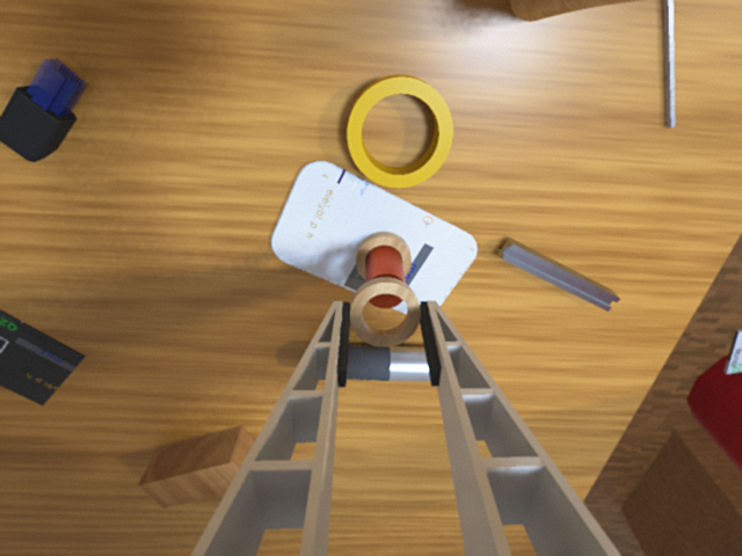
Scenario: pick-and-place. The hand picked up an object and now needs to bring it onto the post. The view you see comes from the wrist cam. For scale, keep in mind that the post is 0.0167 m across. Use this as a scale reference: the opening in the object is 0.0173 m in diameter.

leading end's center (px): (384, 309)
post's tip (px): (385, 291)
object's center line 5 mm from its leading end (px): (385, 314)
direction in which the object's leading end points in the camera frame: [-0.05, -0.35, 0.94]

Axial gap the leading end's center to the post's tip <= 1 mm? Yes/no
no
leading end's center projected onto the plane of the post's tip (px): (383, 289)
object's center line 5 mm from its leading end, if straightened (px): (384, 317)

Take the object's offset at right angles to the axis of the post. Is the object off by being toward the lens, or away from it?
Toward the lens, 1.2 mm.

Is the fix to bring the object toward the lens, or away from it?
Away from the lens, 1.2 mm.

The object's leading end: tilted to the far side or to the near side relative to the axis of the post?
far side

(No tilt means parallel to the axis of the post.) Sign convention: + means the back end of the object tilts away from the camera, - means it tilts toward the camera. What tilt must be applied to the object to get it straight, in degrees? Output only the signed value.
+11
